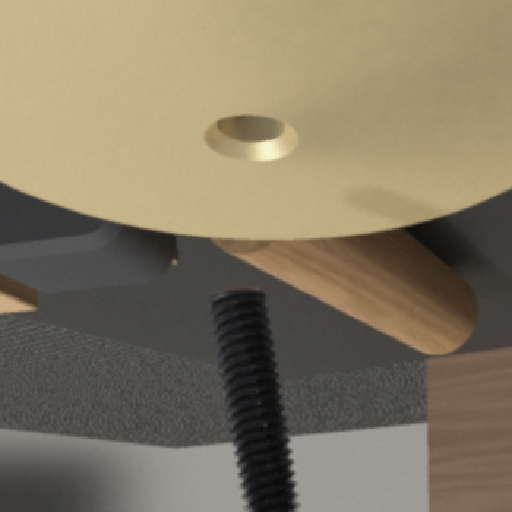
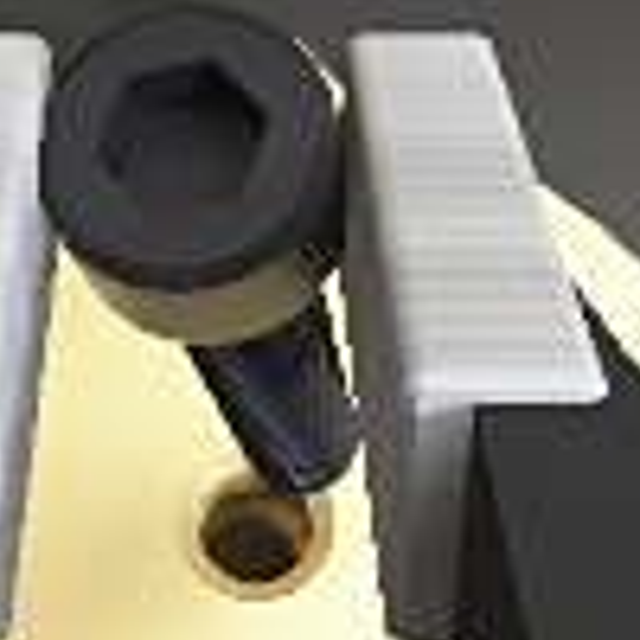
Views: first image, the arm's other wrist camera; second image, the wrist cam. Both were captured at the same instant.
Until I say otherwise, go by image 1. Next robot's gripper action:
Swing the gripped screw's rear end 8 degrees left and 2 degrees farther from the camera, pivoting on its tip. Shift the gripped screw 2.4 mm right and 1.1 mm closer to the camera. Then slide it straight in.

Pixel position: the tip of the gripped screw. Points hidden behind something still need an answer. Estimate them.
[236, 297]

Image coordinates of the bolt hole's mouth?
[251, 139]

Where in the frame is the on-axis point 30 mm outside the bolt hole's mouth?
[256, 369]

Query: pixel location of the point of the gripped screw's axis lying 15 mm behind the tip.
[255, 408]

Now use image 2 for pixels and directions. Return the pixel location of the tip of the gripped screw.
[302, 439]

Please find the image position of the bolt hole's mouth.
[256, 521]

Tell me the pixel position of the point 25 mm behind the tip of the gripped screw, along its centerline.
[258, 331]

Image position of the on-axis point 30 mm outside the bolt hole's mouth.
[271, 412]

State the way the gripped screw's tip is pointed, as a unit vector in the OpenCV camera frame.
[0.15, 0.36, 0.92]

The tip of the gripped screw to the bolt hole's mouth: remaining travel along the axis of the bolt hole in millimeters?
20.2 mm

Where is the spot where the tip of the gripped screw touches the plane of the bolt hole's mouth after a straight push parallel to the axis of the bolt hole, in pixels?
[287, 509]

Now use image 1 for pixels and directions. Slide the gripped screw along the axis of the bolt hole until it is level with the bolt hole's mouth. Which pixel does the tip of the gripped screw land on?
[233, 142]
